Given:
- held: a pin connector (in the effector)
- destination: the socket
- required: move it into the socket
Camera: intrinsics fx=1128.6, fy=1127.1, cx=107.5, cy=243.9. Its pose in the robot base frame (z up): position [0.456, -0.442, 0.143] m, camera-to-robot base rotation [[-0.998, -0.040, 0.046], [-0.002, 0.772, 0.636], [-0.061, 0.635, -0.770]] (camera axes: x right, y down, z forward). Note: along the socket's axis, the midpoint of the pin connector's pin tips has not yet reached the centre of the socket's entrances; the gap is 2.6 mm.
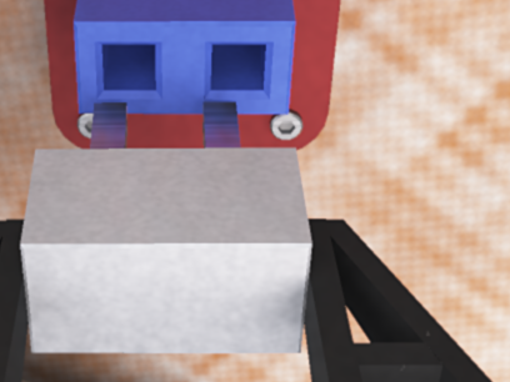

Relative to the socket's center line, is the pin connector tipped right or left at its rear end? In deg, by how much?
right, 1°
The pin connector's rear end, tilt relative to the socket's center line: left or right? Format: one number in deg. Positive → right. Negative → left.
1
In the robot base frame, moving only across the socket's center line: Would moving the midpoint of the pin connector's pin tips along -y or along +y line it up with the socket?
-y
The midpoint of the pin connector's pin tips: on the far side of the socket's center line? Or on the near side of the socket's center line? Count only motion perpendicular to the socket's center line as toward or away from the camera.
far side
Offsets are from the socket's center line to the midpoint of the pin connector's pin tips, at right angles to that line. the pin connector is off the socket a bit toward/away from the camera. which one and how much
away, 4 mm
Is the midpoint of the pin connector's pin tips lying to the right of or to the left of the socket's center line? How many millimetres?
left, 2 mm
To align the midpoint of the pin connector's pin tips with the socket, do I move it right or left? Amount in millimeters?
right, 2 mm
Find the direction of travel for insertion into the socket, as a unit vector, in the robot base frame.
[0.00, 0.00, -1.00]
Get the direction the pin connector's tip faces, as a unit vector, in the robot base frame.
[0.02, 0.02, -1.00]
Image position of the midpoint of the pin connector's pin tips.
[164, 116]
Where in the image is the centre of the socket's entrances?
[183, 71]
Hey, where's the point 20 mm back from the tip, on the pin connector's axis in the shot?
[165, 225]
